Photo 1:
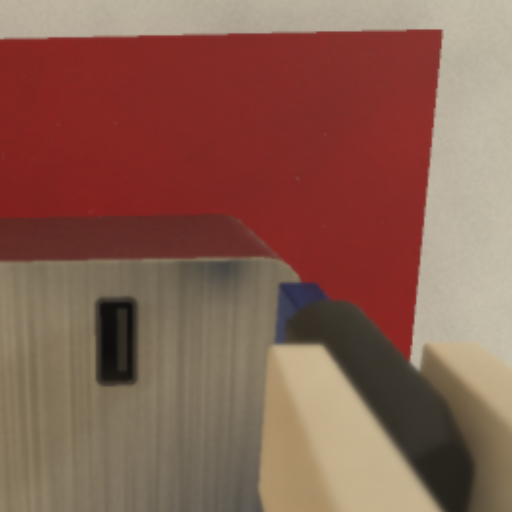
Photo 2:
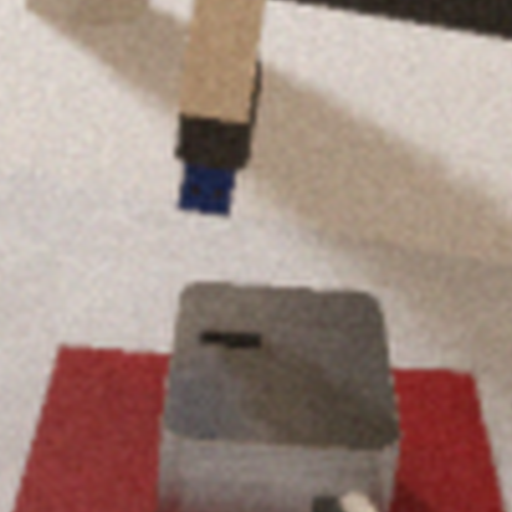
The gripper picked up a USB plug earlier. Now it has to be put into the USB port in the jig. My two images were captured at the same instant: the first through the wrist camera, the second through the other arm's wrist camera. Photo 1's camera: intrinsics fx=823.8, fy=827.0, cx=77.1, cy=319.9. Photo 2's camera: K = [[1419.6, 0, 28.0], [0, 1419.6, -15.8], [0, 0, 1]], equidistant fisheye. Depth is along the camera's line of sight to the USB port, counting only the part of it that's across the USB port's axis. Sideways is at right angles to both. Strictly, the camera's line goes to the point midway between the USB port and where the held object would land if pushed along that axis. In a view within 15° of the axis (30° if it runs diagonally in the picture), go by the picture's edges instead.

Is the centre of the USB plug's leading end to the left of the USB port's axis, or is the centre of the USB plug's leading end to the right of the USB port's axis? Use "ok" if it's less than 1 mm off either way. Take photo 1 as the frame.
right
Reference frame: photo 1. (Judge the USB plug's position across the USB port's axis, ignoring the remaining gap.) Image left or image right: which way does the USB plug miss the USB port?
Image right
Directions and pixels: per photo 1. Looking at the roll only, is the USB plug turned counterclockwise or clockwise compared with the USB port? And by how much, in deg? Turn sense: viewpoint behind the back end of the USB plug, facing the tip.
0 degrees
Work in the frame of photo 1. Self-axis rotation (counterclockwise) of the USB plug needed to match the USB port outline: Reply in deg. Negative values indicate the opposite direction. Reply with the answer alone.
0
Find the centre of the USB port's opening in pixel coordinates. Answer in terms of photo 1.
(116, 342)
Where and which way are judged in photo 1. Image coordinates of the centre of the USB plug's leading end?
(293, 329)
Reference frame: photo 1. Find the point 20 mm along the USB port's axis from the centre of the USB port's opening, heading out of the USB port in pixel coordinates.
(122, 391)
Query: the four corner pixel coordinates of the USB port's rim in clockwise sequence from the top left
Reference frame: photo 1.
(99, 302), (132, 301), (132, 380), (100, 381)
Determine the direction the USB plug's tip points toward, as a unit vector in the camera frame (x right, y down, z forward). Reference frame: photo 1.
[0.00, -0.36, 0.93]
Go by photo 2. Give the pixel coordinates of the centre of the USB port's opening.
(229, 339)
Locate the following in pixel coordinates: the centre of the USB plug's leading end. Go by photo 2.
(203, 210)
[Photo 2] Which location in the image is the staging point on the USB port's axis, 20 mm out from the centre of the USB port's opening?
(236, 257)
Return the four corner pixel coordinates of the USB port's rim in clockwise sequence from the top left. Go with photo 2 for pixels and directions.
(201, 332), (258, 336), (257, 347), (200, 343)
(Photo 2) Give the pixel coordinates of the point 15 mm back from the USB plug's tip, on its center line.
(212, 149)
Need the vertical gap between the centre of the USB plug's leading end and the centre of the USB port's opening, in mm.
21.0
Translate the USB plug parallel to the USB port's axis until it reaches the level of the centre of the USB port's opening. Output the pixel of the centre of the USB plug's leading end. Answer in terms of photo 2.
(197, 293)
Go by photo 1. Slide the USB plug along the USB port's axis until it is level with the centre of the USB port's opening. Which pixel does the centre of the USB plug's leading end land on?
(258, 286)
